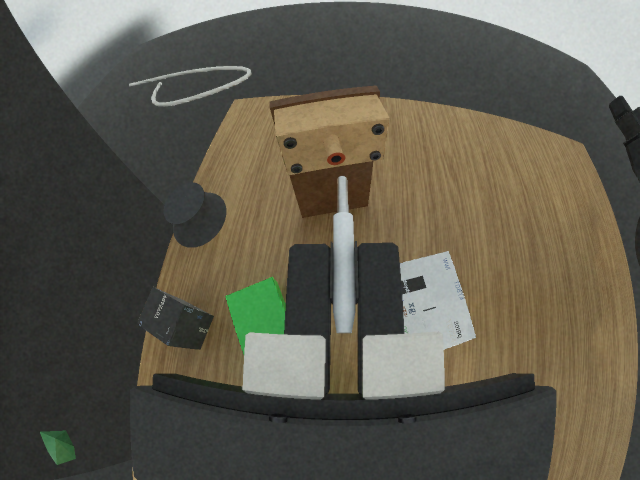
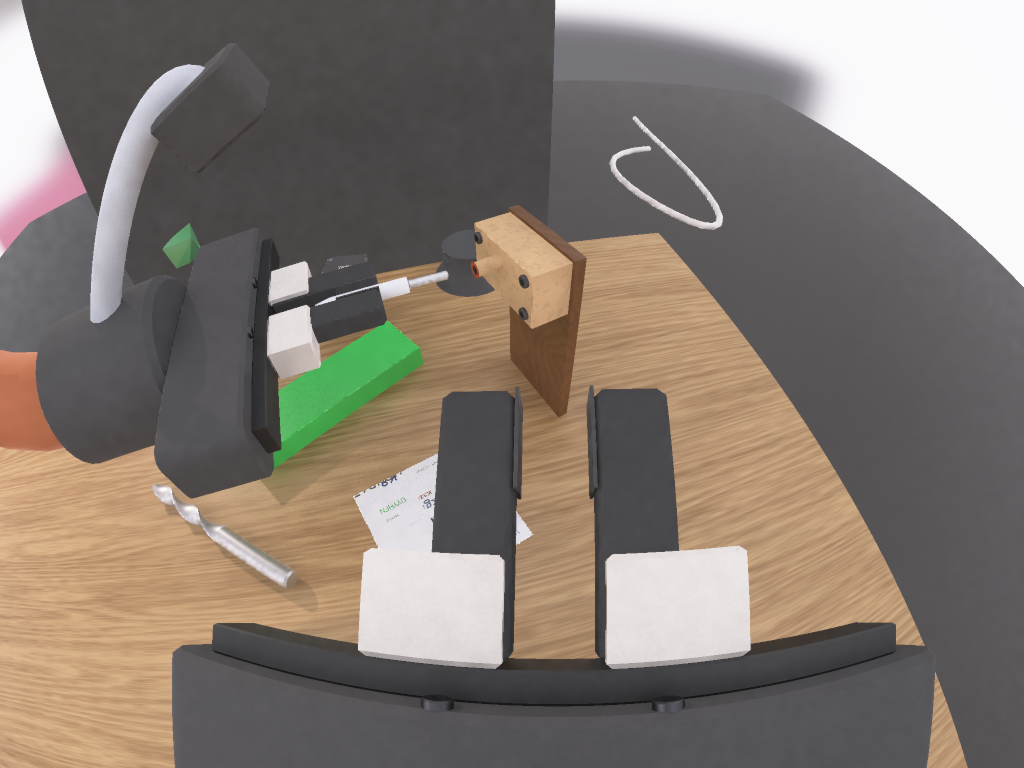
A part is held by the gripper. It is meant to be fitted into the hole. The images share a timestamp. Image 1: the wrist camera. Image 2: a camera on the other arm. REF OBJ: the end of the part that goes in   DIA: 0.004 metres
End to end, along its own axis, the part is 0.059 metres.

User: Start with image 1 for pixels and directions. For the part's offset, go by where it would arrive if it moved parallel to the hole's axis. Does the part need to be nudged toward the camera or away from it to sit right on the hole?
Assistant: Away from it

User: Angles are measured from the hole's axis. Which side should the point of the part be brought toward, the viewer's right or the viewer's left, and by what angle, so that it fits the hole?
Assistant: The viewer's left, 10°

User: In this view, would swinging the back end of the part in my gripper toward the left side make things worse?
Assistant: Yes

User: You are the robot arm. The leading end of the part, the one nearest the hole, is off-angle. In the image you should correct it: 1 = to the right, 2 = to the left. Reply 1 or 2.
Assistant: 2
